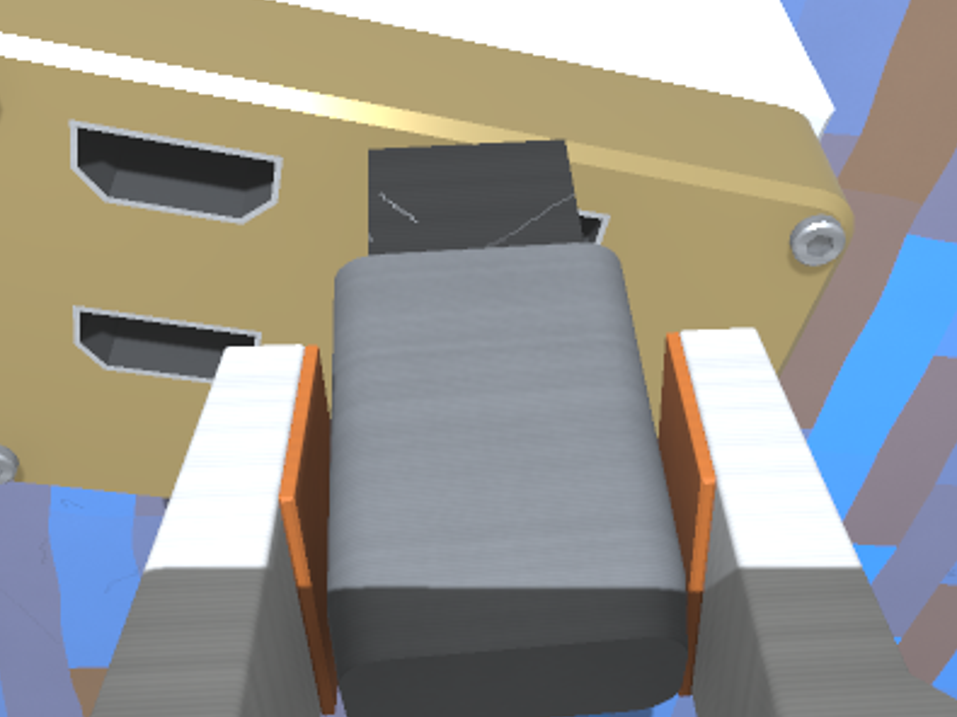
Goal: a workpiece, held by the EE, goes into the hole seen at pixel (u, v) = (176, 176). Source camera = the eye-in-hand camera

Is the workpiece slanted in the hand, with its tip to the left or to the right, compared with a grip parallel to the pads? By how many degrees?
left, 2 deg

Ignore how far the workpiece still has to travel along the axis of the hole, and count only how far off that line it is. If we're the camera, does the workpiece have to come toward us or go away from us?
away from us

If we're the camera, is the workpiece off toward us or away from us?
toward us

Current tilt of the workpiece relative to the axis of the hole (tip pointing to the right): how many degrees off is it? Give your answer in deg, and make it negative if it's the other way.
-3

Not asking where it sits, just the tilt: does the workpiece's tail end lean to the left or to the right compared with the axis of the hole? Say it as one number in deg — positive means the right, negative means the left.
3

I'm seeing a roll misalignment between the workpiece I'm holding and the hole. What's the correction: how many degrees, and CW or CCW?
14° CW

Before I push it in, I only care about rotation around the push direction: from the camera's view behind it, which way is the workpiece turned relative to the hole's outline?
Counterclockwise

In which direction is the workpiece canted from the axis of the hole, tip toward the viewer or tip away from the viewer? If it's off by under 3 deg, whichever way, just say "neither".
toward

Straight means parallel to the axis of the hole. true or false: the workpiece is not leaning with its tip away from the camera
true
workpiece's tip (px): (468, 172)
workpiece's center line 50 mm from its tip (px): (506, 588)
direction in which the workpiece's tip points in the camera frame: [-0.11, -0.76, 0.64]
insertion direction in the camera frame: [-0.08, -0.69, 0.72]
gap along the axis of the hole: 8 mm
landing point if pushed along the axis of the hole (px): (466, 133)
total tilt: 6 deg
